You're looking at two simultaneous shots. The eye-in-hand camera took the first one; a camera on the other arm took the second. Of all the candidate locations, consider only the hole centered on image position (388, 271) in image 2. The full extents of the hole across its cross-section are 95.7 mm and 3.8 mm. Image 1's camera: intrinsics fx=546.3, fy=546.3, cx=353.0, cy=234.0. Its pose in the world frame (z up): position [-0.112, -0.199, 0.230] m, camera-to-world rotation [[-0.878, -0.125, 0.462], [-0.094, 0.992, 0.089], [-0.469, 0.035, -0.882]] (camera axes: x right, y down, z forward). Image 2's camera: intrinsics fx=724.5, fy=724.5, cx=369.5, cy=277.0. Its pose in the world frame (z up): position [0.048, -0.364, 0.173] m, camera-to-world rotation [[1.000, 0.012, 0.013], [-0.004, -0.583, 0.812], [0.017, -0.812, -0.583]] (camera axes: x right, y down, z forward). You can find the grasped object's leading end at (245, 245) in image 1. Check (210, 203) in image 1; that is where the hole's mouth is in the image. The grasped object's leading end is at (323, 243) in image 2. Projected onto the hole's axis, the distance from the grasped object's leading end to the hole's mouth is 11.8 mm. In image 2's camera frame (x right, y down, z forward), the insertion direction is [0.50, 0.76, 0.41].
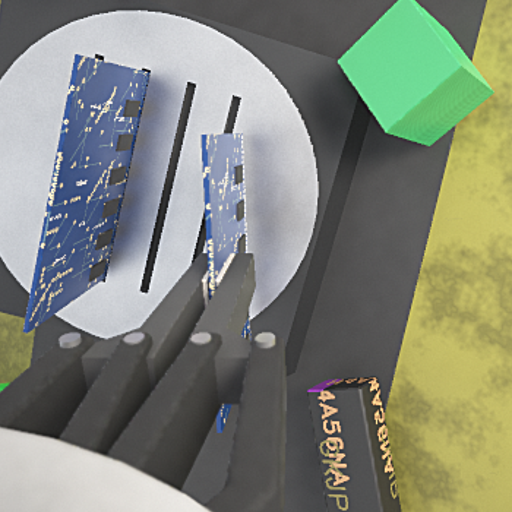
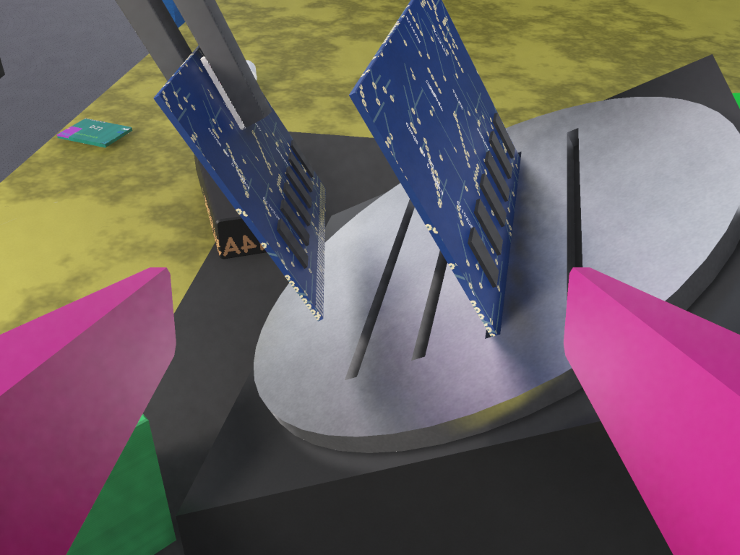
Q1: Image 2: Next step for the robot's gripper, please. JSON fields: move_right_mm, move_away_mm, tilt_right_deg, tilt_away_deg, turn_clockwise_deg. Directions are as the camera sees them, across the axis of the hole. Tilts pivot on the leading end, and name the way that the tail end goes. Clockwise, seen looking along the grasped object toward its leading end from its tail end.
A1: {"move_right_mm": 12.3, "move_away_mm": -19.3, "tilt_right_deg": 1, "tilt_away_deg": 1, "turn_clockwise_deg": 17}
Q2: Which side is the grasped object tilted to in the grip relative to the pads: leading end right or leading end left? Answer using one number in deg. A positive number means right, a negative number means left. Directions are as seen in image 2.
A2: 3
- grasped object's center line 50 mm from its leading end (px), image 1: (223, 275)
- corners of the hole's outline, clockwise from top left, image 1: (232, 95), (241, 98), (190, 303), (181, 301)
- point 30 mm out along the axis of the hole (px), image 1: (193, 215)
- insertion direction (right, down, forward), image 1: [-0.04, -0.21, 0.98]
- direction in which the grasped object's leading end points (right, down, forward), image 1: [-0.05, -0.19, 0.98]
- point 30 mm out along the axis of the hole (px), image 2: (336, 190)
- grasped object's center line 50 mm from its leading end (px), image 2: (231, 110)
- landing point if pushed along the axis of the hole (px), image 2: (342, 272)
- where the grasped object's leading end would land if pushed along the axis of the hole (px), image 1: (249, 239)
